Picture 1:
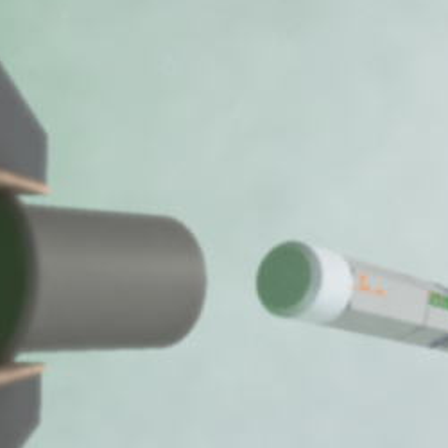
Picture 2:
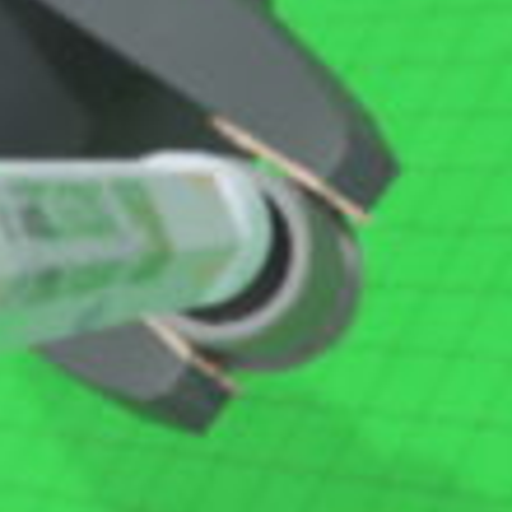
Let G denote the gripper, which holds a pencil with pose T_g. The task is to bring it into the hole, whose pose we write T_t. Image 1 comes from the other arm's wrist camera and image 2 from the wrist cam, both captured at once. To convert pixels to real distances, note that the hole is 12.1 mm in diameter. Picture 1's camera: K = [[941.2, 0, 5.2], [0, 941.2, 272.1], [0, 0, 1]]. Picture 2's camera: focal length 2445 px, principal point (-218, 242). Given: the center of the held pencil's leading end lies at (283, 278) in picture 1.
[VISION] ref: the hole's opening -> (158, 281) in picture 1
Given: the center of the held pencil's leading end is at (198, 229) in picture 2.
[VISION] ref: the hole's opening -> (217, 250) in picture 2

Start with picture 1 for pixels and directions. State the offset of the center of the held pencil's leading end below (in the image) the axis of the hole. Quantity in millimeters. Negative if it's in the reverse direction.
-0.9
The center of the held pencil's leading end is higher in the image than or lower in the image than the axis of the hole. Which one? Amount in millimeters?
Higher, 0.9 mm
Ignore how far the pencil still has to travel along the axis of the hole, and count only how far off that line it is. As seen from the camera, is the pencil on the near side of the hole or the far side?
far
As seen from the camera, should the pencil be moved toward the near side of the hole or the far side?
near
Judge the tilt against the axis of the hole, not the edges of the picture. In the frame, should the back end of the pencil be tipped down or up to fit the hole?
up
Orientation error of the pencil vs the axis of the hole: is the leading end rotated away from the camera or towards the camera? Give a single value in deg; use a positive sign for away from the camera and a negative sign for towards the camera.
-1.7
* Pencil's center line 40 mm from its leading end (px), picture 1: (437, 316)
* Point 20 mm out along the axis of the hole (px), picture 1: (273, 284)
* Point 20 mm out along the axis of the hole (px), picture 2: (171, 224)
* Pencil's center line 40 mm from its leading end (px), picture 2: (33, 248)
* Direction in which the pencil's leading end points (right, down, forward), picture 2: [0.38, -0.03, 0.92]
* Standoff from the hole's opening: 25.8 mm
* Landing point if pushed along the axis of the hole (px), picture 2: (254, 262)
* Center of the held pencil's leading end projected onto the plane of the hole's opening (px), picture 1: (140, 273)
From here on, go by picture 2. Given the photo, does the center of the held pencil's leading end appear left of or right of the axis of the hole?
Right
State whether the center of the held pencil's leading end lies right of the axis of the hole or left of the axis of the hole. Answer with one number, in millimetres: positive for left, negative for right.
-2.9
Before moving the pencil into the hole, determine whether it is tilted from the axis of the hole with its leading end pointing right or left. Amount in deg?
Right, 3.2°
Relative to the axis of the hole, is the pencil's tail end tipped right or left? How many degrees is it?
Left, 3.2°
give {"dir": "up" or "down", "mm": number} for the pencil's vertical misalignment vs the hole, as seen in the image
{"dir": "down", "mm": 1.1}
